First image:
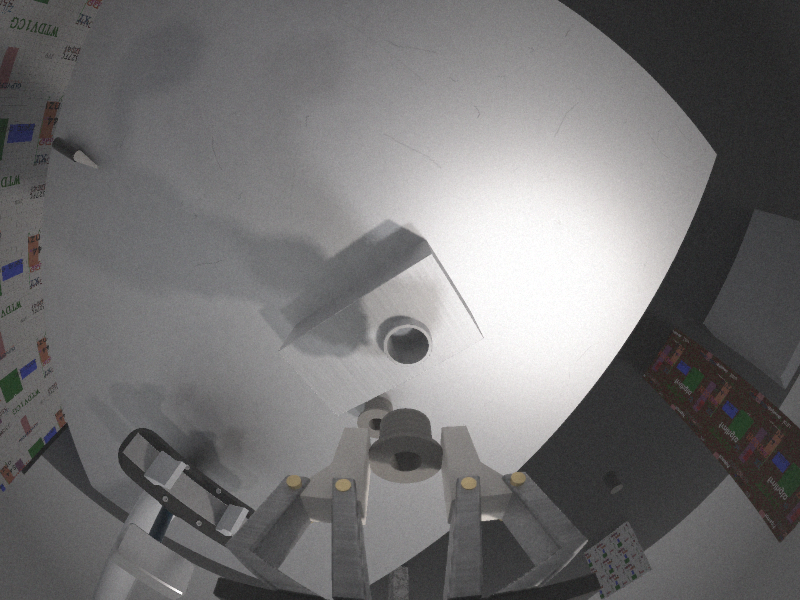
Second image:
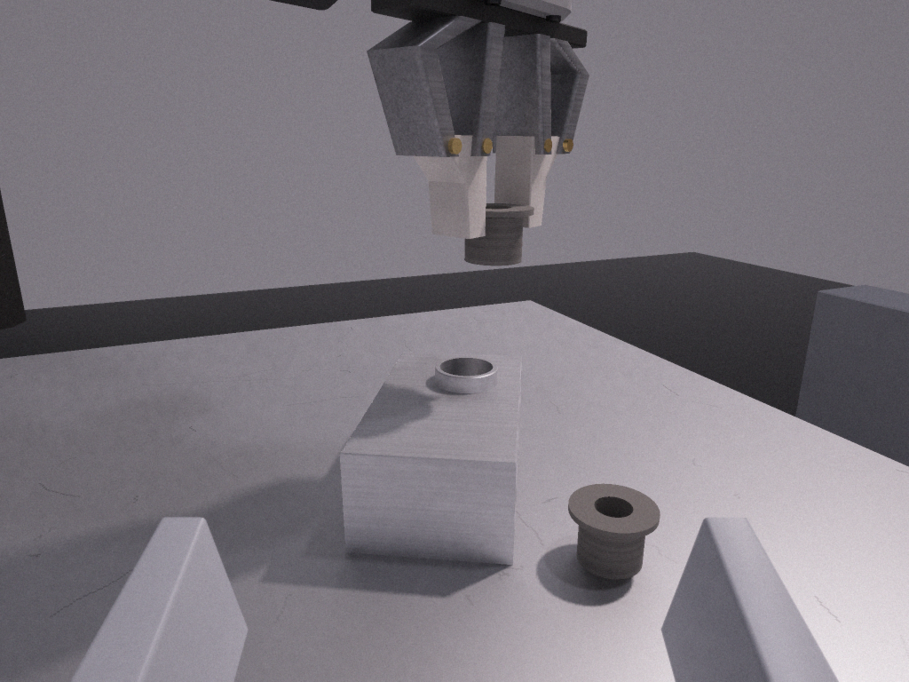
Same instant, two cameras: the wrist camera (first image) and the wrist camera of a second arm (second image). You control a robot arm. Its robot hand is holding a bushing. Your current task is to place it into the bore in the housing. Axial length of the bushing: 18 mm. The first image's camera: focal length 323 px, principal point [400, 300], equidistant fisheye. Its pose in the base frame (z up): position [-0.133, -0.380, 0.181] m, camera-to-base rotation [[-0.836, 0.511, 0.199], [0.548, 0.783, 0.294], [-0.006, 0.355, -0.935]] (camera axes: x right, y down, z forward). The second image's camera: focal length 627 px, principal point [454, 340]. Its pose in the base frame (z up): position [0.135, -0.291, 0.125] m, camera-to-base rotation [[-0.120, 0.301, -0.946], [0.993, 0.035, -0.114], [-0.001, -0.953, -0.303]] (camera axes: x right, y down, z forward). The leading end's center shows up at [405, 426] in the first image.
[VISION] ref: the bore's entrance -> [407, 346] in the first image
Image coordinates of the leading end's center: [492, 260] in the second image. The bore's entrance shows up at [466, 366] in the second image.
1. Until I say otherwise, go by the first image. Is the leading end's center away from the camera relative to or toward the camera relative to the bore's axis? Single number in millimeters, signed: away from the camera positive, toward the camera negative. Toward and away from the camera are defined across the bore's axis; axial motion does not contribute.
13.0

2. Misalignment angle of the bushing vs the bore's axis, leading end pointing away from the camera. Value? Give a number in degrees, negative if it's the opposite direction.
-1
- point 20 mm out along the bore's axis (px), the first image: [408, 368]
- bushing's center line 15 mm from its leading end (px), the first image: [405, 454]
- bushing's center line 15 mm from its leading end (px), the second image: [494, 217]
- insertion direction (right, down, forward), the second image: [0.00, 0.95, 0.30]
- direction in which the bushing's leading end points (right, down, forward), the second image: [-0.01, 0.95, 0.31]
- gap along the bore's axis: 43.4 mm
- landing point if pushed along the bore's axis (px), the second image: [490, 375]
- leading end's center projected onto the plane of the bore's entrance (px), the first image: [404, 368]

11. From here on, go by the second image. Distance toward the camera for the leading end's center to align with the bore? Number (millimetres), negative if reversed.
-9.2

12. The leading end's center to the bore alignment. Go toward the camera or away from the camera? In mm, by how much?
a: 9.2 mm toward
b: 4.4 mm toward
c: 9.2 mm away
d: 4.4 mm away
c
